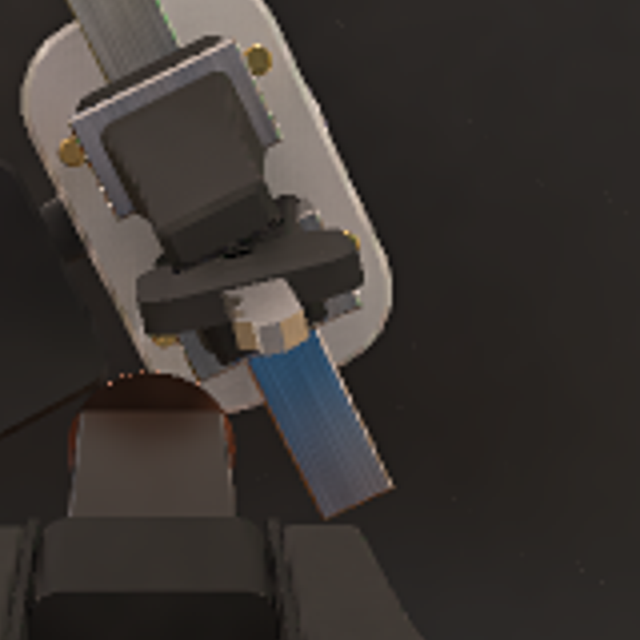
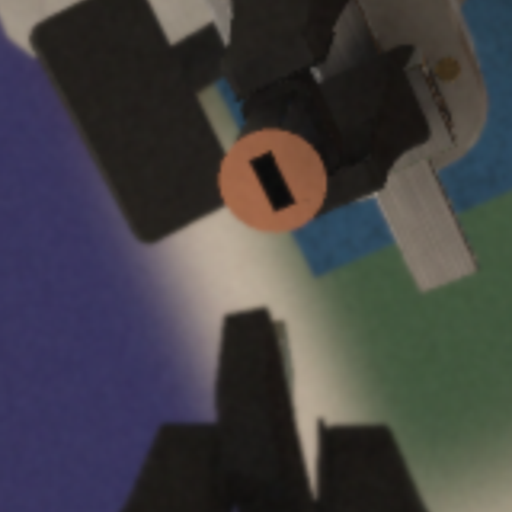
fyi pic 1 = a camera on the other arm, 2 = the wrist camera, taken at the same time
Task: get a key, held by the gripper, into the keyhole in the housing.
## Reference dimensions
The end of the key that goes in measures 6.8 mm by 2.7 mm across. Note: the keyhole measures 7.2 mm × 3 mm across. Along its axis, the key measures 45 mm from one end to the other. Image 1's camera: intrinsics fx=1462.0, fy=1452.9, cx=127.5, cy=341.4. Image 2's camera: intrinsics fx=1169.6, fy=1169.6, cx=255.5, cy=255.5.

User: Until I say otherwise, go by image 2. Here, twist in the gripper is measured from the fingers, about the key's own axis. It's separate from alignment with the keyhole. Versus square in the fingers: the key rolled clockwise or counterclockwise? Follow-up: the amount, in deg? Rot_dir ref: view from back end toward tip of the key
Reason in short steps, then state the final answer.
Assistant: Across its tip, its midline runs from [261, 332] to [286, 327]
Square in the fingers, that would run from [261, 330] to [286, 330]
So it's rolled about 13° counterclockwise
So: Counterclockwise, 13 deg
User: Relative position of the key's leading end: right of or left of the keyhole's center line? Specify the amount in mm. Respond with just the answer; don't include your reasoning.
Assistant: Right, 5.1 mm
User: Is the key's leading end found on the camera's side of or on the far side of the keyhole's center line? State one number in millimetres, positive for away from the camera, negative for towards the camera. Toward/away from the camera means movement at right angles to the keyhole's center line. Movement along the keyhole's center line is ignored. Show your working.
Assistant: Tip at [274, 330], keyhole at [272, 181]
Gap along the axis ≈ 18.7 mm
Pushed straight in, it lands at [290, 267]
Its miss has a component of 76.3 px away from the camera
Scale that way ≈ 7.8 px/mm
Offset = 76.3 / 7.8 = 9.8 mm
So: 9.8
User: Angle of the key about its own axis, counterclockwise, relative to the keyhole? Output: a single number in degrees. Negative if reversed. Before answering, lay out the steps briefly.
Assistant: Across its tip, its midline runs from [261, 332] to [286, 327]
Matched to the keyhole, that would run from [262, 335] to [285, 325]
So it's rolled about 14° clockwise
So: -14
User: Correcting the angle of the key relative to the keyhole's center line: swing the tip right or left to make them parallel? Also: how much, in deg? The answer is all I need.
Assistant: Right, 5 deg
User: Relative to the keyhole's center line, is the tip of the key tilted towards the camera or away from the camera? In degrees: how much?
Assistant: Away, 5 deg
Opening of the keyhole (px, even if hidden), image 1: [151, 450]
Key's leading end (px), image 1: [271, 339]
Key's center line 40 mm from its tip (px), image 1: [241, 269]
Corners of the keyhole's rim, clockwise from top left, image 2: [248, 160], [270, 150], [297, 203], [274, 212]
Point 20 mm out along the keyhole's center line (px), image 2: [251, 238]
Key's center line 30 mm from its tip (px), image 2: [274, 462]
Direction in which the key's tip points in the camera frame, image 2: [0.01, -0.30, 0.95]
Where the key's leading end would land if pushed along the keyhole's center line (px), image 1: [292, 417]
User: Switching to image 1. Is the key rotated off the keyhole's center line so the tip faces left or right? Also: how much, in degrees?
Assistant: Right, 1 deg
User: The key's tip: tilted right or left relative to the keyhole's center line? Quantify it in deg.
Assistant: Right, 1 deg
